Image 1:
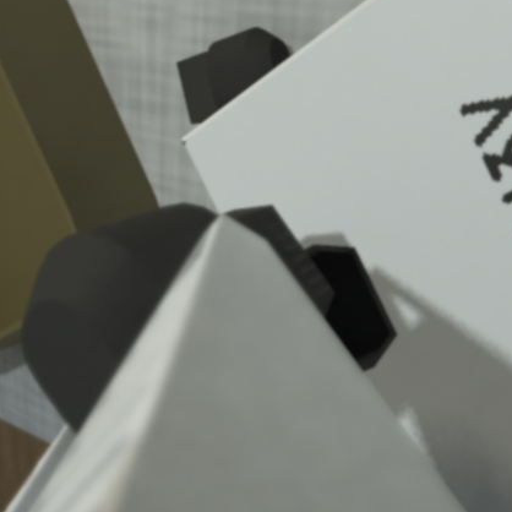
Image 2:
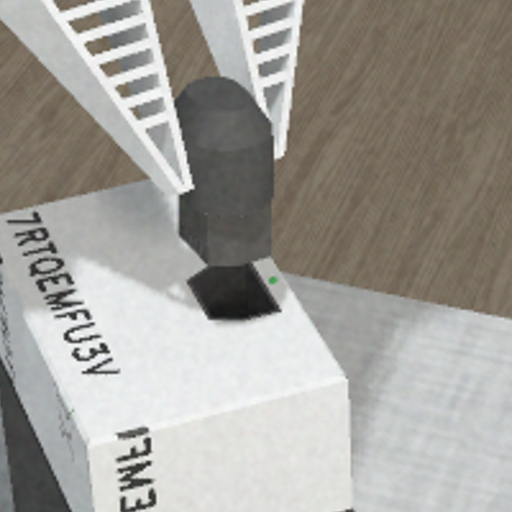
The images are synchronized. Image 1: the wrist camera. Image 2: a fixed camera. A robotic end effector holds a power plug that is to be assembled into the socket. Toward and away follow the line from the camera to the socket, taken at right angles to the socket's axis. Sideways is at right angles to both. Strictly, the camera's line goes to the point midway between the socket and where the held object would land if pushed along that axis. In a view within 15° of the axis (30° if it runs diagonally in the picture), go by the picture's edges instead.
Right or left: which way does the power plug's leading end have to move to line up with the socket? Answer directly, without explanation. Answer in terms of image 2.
right
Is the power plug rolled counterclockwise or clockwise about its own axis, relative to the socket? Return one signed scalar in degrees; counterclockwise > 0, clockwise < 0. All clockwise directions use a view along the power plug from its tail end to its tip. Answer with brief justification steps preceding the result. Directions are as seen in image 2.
Across its tip, its midline runs from (193, 252) to (249, 236)
Matched to the socket, that would run from (191, 249) to (251, 238)
So it's rolled about 9° counterclockwise
Answer: 9
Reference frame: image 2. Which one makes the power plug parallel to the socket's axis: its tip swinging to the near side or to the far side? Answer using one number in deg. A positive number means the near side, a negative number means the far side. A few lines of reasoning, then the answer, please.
If it were straight, the power plug would be seen about 54° from end-on
It's seen about 59° from end-on
Its tail end leans 59 - 54 = 5° to the far side, so its tip points to the near side
Answer: -5
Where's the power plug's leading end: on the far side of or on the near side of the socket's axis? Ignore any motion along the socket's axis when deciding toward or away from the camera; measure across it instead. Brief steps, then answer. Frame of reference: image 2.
Image 2: tip at (221, 244), socket at (230, 291)
Image 1: tip at (271, 274), socket at (336, 309)
Let g be the gap along the axis, d the offset away from image 2's camera, and s the offset to the right in image 2
s ≈ -1.3 mm
In image 2 it looks 9.8 mm out along the axis: 0.8 g + 0.6 d = 9.8
In image 1 it looks -8.1 mm across the axis (down is positive): 0.93 d - 0.36 s = -8.1
Solving: g = 19.2 mm, d = -9.2 mm
Answer: near side
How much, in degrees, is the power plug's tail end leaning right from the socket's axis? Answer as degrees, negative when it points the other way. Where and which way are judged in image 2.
2
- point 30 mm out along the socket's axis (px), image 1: (233, 368)
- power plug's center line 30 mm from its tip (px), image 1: (111, 360)
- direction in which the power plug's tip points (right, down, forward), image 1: [0.48, -0.36, 0.80]
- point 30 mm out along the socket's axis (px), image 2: (223, 173)
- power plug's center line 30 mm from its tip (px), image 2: (219, 113)
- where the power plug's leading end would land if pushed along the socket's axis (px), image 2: (226, 318)
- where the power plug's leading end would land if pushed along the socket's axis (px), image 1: (332, 250)
